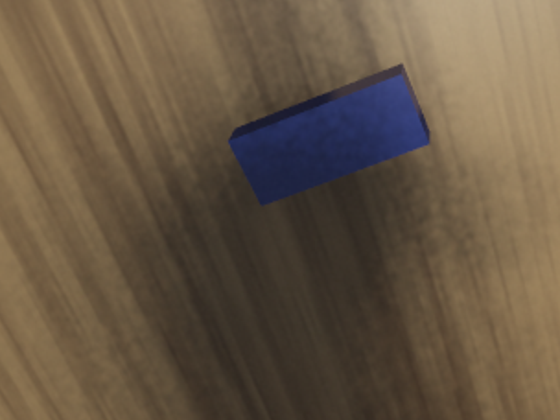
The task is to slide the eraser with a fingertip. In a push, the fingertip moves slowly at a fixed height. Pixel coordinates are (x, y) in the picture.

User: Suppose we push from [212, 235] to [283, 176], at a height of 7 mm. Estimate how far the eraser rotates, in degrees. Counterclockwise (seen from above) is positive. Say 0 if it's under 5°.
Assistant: 0
